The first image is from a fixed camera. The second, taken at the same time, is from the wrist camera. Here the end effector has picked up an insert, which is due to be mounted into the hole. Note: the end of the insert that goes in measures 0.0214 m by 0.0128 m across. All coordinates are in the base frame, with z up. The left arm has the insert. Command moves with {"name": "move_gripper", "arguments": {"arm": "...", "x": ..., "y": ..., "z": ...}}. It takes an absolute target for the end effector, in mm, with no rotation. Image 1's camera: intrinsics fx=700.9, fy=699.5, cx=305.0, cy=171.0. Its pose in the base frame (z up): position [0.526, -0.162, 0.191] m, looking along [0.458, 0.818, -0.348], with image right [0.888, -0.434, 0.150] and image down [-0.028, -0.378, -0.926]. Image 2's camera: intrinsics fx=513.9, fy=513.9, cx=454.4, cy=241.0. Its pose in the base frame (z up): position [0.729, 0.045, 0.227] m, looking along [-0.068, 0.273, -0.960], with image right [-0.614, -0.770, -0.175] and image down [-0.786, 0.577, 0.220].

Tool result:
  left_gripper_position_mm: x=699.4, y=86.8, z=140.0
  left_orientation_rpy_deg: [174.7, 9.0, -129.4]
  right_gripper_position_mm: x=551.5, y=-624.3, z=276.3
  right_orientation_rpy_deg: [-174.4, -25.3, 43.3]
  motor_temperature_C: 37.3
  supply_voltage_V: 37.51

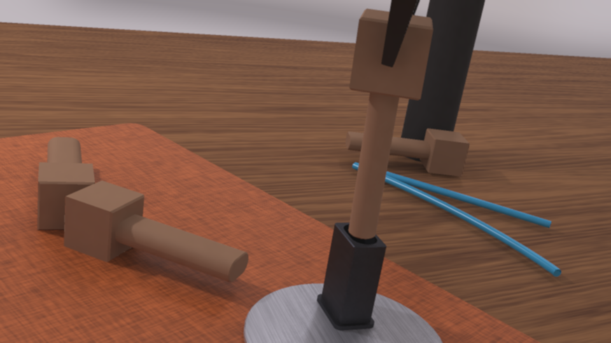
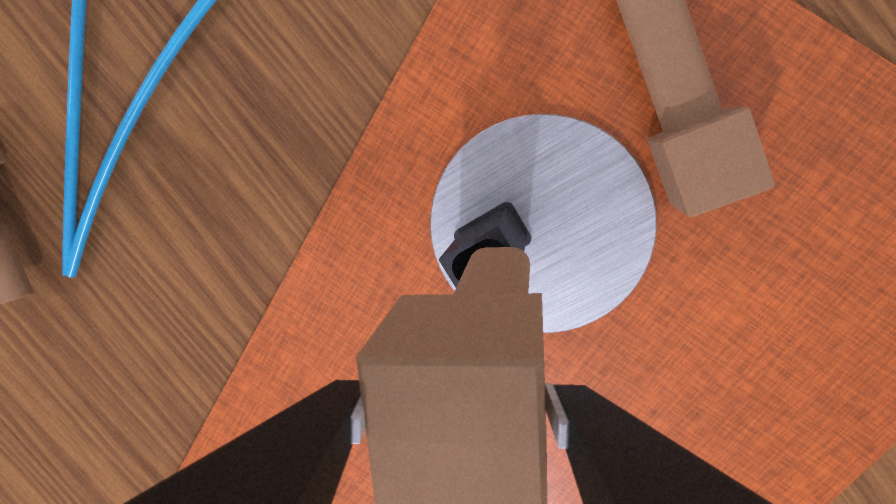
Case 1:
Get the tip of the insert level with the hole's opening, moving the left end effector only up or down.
{"name": "move_gripper", "arguments": {"arm": "left", "x": 699.4, "y": 86.8, "z": 133.9}}
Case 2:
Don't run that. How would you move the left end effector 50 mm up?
{"name": "move_gripper", "arguments": {"arm": "left", "x": 699.4, "y": 86.8, "z": 190.0}}
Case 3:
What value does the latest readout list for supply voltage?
37.51 V
